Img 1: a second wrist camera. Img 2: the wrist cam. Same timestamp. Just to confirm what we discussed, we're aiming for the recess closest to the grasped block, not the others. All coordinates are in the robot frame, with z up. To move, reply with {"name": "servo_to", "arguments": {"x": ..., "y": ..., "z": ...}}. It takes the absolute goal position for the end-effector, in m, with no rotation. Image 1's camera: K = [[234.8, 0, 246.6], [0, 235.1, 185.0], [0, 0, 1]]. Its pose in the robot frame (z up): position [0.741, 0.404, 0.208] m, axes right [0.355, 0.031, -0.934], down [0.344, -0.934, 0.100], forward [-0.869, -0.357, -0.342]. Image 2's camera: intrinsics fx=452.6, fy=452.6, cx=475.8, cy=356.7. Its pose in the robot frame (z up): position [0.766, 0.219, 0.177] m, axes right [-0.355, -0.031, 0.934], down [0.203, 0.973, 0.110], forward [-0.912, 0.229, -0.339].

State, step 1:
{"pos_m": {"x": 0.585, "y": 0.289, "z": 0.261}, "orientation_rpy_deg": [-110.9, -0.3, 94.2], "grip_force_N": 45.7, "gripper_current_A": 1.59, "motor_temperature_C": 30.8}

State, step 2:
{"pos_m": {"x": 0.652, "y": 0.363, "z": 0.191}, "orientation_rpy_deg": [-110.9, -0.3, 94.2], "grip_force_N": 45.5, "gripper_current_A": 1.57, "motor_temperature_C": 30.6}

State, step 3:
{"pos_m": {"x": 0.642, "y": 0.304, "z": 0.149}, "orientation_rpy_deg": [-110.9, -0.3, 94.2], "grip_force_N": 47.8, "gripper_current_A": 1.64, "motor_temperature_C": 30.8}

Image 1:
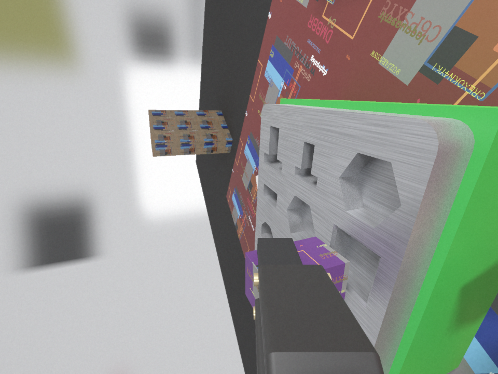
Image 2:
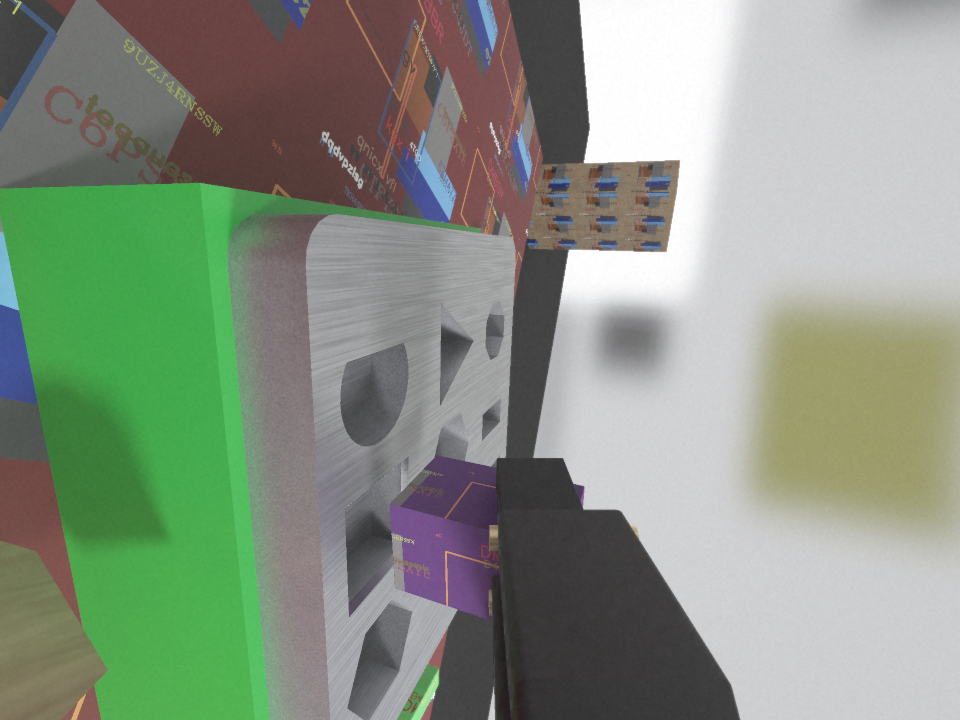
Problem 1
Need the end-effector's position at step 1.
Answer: {"x": 0.585, "y": 0.289, "z": 0.261}
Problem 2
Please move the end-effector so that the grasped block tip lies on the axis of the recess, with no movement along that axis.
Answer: {"name": "servo_to", "arguments": {"x": 0.646, "y": 0.309, "z": 0.149}}
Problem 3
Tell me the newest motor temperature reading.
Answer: 30.8 C
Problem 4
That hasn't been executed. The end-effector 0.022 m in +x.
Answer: {"name": "servo_to", "arguments": {"x": 0.664, "y": 0.304, "z": 0.149}}
